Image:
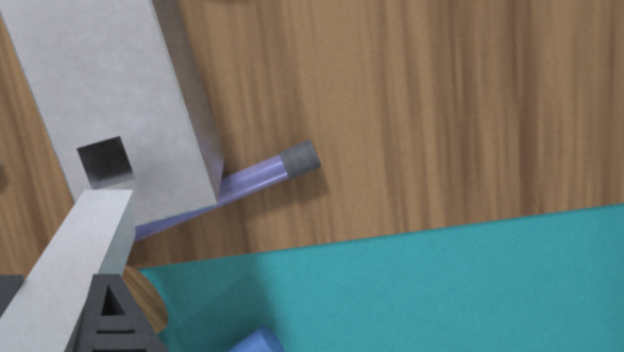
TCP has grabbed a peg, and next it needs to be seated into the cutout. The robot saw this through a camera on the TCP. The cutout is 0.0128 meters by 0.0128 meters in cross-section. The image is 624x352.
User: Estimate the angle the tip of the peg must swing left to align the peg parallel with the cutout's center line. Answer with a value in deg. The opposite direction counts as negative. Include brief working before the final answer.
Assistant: Tip at (110, 212)
50 mm back along its center line: (67, 301)
If it were straight, that would be at (56, 305)
The difference has a component of 10.9 px right
At about 5.28 px/mm, that's 10.9 / 5.28 = 2.1 mm
Its rear end leans asin(2.1 / 50) = 2° that way, so its tip points left
=> -2
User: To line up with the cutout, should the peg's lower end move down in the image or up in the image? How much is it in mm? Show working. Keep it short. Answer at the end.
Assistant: Tip at (110, 212), cutout at (106, 163)
Gap along the axis ≈ 15.6 mm
Pushed straight in, it lands at (121, 193)
Its miss has a component of 29.7 px down in the image
Scale that way ≈ 3.44 px/mm
Offset = 29.7 / 3.44 = 8.6 mm
=> up, 8.6 mm
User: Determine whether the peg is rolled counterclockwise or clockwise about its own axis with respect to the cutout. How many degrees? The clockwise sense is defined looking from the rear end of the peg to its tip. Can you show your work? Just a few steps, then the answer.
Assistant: Across its tip, its midline runs from (85, 213) to (134, 212)
Matched to the cutout, that would run from (87, 219) to (133, 206)
So it's rolled about 16° clockwise
=> clockwise, 16°
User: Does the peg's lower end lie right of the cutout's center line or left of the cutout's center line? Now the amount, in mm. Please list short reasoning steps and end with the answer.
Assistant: Tip at (110, 212), cutout at (106, 163)
Gap along the axis ≈ 15.6 mm
Pushed straight in, it lands at (121, 193)
Its miss has a component of 13.4 px right
Scale that way ≈ 3.58 px/mm
Offset = 13.4 / 3.58 = 3.7 mm
=> right, 3.7 mm
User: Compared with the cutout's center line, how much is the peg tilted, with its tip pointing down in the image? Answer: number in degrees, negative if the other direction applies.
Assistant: 1
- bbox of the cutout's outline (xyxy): [76, 135, 135, 190]
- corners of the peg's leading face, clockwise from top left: (84, 190), (133, 189), (135, 235), (87, 235)
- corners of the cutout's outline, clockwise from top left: (76, 148), (120, 135), (135, 178), (92, 190)
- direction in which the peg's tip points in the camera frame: [-0.02, -0.32, 0.95]
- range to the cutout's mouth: 19.0 cm
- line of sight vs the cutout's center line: 20°
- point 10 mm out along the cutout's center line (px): (98, 174)
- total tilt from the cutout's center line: 3°
